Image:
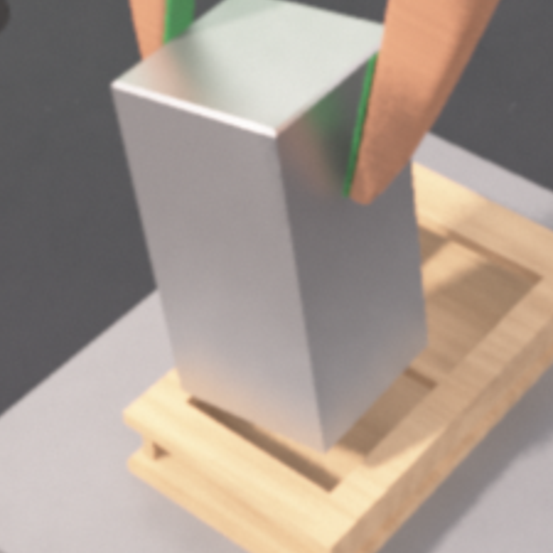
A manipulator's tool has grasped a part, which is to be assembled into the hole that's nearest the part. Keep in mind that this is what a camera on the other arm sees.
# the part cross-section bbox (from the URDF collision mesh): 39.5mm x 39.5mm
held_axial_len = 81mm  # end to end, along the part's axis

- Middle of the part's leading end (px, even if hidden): (305, 370)
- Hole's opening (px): (312, 392)
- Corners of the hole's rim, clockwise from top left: (184, 402), (297, 302), (439, 383), (329, 494)
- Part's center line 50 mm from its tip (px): (276, 187)
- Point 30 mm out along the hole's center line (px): (316, 298)
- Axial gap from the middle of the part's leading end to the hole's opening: 7 mm
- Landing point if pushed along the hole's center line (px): (304, 392)
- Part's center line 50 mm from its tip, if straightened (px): (311, 200)

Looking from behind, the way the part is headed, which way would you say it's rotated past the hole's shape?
Counterclockwise.

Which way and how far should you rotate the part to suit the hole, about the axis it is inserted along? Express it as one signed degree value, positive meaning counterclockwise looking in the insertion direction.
-2°

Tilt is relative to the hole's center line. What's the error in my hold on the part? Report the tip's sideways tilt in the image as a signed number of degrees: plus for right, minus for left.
8°

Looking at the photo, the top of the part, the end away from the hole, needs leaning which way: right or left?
right

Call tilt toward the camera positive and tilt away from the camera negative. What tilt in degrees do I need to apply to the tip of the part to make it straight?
-5°

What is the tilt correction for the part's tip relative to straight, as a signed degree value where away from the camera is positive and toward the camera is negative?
+5°
